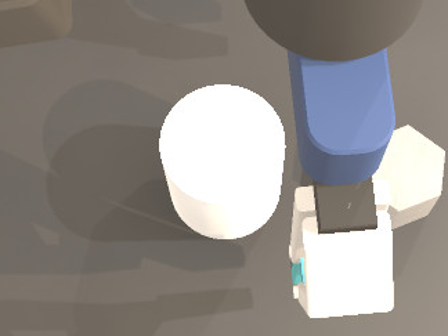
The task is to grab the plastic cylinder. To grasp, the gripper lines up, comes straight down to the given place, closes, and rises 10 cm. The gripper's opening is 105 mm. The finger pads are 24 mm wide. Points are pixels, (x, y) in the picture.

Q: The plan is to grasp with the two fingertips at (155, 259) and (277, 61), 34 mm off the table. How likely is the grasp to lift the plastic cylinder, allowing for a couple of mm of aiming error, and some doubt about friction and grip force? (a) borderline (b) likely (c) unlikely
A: b
